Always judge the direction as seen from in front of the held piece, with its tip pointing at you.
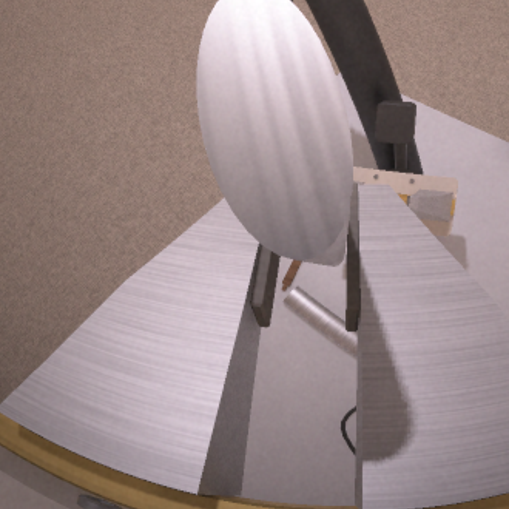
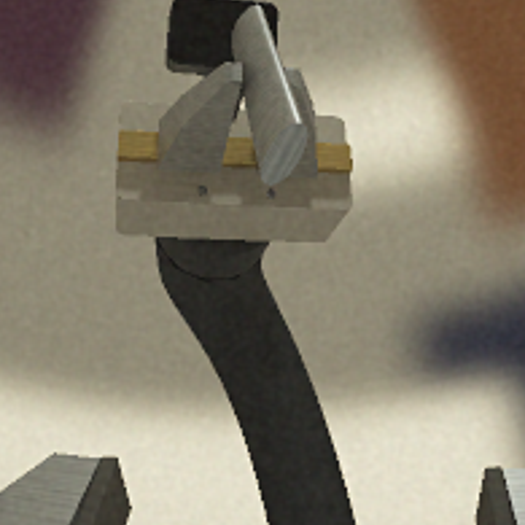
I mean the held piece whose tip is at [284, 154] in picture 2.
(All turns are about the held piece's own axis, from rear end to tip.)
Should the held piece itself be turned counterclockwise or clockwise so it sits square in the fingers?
Counterclockwise
